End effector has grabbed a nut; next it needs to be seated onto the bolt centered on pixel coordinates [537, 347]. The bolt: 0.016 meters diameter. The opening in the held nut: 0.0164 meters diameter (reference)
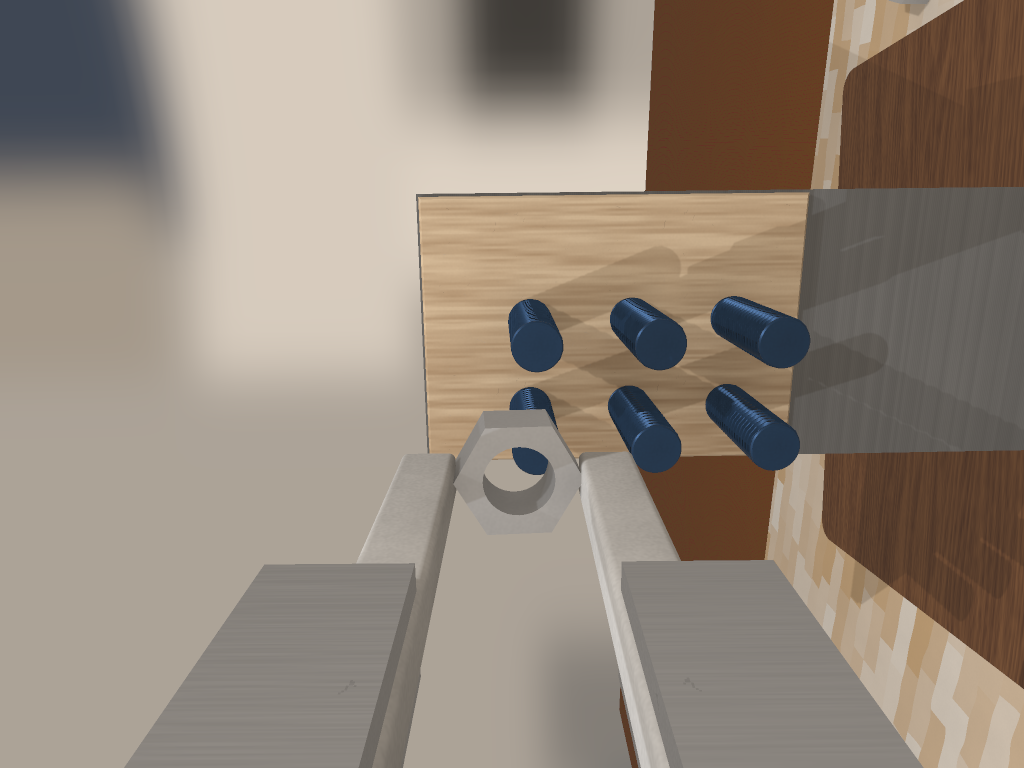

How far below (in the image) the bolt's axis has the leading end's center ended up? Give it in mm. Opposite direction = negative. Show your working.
Leading end at (514, 460), bolt at (537, 347)
Gap along the axis ≈ 40.4 mm
Pushed straight on, it lands at (511, 412)
Its miss has a component of 64.6 px down in the image
Scale that way ≈ 3.27 px/mm
Offset = 64.6 / 3.27 = 19.8 mm
So: 19.8

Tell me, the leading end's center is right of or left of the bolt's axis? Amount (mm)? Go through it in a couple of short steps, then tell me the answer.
Leading end at (514, 460), bolt at (537, 347)
Gap along the axis ≈ 40.4 mm
Pushed straight on, it lands at (511, 412)
Its miss has a component of 25.4 px left
Scale that way ≈ 3.37 px/mm
Offset = 25.4 / 3.37 = 7.5 mm
So: Left, 7.5 mm

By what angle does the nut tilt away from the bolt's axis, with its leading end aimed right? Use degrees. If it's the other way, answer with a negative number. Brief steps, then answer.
Leading end at (514, 460)
10 mm back along its center line: (517, 475)
If it were straight, that would be at (515, 475)
The difference has a component of 2.1 px right
At about 4.35 px/mm, that's 2.1 / 4.35 = 0.5 mm
Its rear end leans asin(0.5 / 10) = 3° that way, so its leading end points left
So: -3
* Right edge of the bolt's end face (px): (561, 347)
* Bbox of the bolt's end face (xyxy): [512, 323, 561, 371]
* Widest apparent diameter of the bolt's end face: 49 px
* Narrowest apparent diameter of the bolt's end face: 48 px
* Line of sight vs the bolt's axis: 12 deg
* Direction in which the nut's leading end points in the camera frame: [-0.07, -0.25, 0.97]
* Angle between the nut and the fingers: 4 deg
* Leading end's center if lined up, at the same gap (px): (546, 381)
